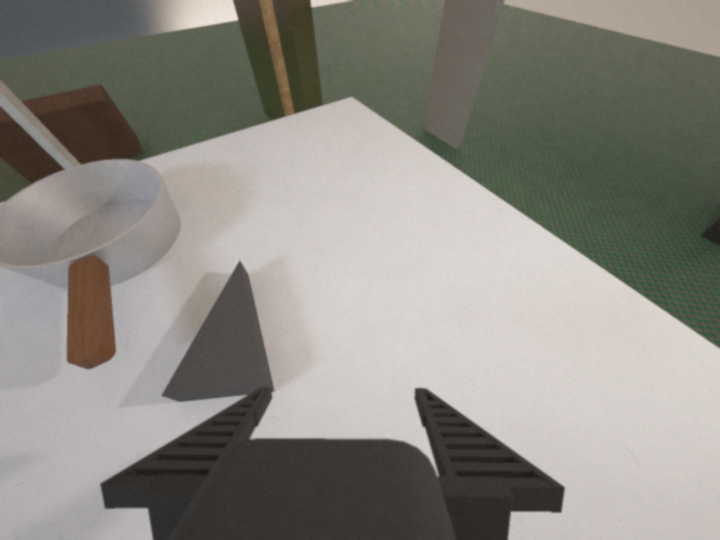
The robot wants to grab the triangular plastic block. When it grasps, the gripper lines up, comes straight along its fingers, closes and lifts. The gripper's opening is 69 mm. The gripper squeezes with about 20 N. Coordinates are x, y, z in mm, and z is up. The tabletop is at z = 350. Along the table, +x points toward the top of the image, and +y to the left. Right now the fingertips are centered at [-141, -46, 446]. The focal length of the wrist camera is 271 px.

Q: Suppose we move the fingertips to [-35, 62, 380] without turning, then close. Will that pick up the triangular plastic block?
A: No

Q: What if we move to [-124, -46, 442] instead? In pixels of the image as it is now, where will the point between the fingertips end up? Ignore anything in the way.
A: [344, 361]

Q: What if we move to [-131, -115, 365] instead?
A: [442, 400]

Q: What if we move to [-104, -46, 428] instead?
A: [347, 335]

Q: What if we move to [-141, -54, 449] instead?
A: [359, 391]
